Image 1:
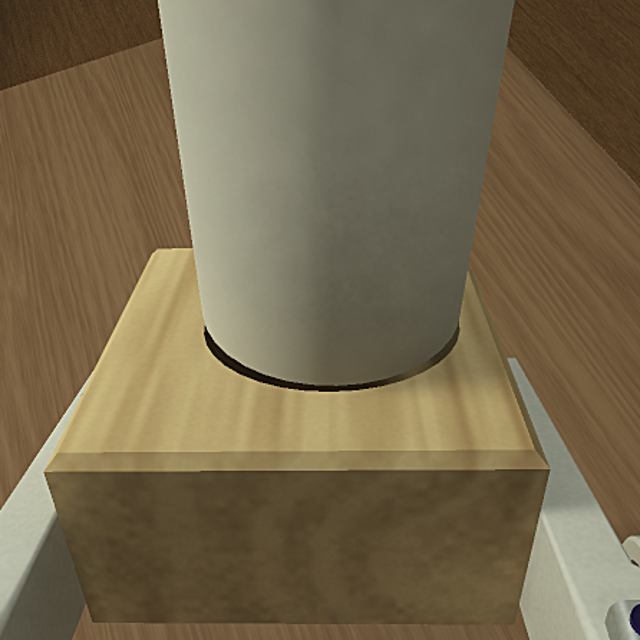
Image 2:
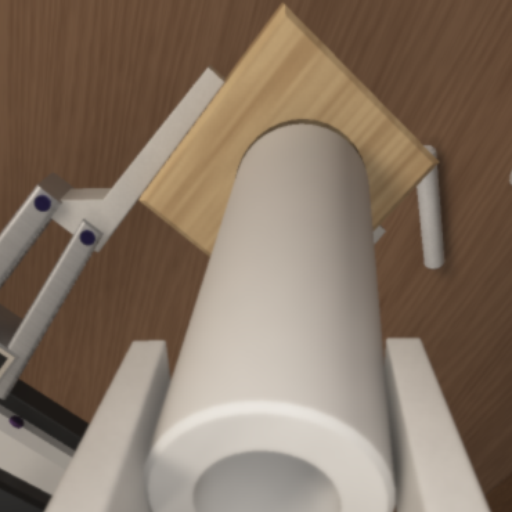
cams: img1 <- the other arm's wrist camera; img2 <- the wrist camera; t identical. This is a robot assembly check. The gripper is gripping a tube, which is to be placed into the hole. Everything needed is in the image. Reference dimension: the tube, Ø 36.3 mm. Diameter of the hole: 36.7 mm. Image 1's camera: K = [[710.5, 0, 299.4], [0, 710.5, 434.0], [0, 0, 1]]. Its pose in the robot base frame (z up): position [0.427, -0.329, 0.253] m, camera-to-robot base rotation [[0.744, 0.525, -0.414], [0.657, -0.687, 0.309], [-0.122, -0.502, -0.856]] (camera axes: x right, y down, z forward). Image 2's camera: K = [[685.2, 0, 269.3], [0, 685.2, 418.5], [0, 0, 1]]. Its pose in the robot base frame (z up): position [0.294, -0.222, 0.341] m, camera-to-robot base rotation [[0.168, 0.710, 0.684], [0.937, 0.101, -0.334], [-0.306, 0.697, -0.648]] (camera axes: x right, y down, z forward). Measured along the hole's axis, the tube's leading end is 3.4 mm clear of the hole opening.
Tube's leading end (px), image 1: [330, 300]
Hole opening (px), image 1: [330, 321]
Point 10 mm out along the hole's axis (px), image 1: [330, 256]
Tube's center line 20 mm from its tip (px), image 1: [332, 163]
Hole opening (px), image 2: [301, 190]
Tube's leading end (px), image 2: [301, 193]
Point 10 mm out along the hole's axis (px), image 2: [302, 200]
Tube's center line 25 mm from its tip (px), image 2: [297, 233]
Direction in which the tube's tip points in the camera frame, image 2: [0.08, -0.64, 0.77]
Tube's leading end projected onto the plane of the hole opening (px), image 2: [301, 190]
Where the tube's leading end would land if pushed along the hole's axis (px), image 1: [330, 321]
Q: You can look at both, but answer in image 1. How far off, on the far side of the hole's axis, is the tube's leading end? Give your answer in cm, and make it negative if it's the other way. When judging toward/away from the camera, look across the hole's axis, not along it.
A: 0.00
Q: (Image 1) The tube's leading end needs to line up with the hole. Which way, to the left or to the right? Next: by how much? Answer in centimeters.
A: 0.00 cm
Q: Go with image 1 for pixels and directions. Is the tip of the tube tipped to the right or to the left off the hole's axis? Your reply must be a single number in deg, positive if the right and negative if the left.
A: -1
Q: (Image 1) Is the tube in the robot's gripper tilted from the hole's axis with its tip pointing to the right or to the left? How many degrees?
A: 1 degree left
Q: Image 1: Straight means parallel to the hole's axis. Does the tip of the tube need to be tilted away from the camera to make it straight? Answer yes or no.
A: no
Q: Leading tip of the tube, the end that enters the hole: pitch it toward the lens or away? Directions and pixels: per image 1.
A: Toward the lens
